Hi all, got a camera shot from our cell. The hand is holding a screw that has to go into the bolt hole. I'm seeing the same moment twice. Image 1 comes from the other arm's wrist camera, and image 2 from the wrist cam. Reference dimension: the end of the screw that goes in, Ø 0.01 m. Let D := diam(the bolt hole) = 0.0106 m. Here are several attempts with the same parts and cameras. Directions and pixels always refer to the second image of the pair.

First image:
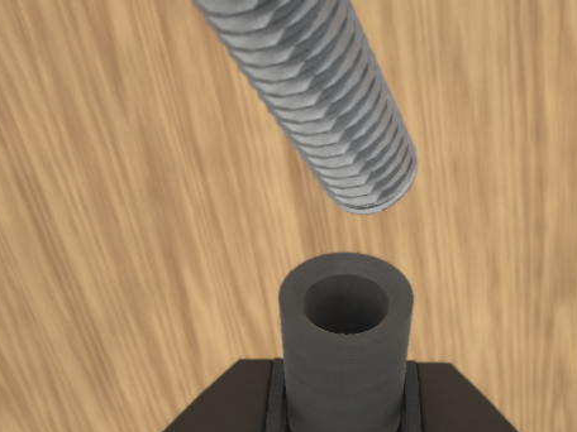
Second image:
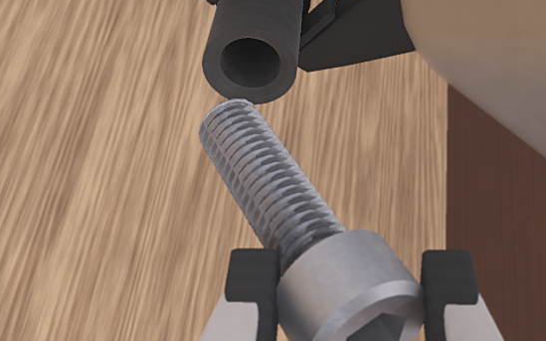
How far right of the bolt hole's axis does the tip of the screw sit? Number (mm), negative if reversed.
-2

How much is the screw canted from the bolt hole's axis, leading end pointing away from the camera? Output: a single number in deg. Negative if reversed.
7.9

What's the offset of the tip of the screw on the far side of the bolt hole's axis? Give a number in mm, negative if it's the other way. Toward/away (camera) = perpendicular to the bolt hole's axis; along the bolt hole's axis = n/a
-2

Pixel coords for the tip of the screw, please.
[228, 124]

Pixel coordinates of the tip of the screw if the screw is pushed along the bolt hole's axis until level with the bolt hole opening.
[242, 56]

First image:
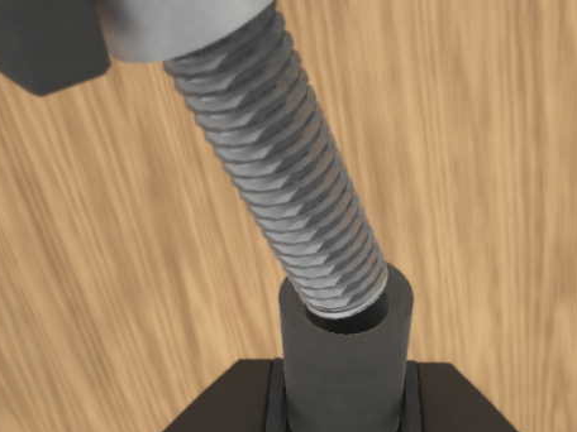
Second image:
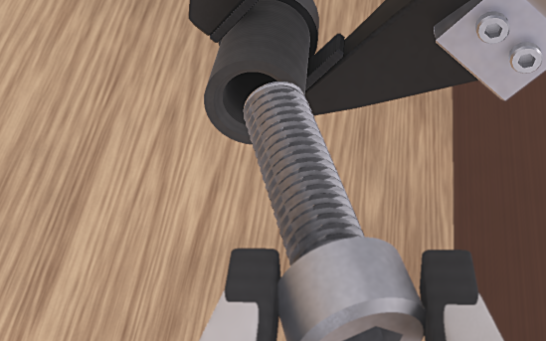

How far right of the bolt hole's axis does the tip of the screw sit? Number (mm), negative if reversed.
3

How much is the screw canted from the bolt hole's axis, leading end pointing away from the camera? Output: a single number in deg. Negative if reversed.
-5.4

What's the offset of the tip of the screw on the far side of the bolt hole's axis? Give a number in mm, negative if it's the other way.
-5

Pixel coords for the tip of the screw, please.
[274, 105]

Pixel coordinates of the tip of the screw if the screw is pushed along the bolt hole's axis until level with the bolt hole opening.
[278, 81]
